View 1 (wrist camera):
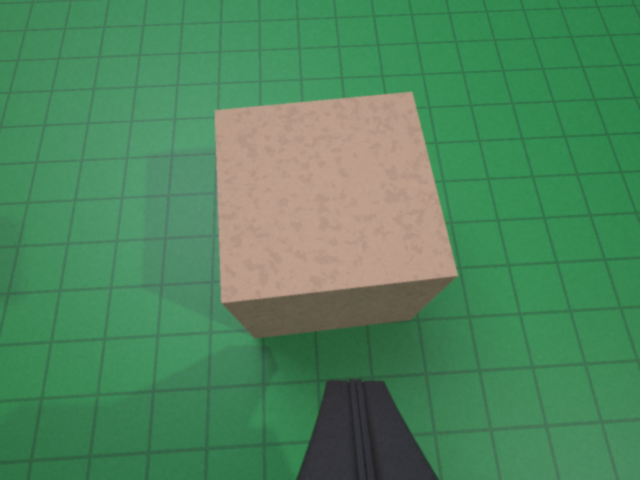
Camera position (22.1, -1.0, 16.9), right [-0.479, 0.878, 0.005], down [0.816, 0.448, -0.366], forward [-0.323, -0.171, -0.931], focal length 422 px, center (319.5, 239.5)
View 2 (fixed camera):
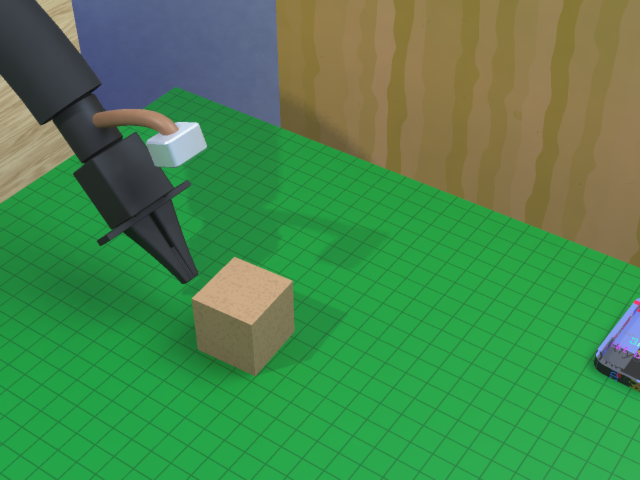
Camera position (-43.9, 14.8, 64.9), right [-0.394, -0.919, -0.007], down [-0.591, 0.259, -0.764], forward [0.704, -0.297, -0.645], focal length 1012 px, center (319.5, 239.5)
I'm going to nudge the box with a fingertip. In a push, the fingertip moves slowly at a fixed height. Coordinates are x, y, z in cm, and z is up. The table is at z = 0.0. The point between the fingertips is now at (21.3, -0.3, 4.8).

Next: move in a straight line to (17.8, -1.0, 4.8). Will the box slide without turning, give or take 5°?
No

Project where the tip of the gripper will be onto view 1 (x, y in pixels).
(387, 269)

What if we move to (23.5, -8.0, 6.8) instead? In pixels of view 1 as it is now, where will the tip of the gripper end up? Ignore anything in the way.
(33, 309)

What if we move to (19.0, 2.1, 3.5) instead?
(456, 361)
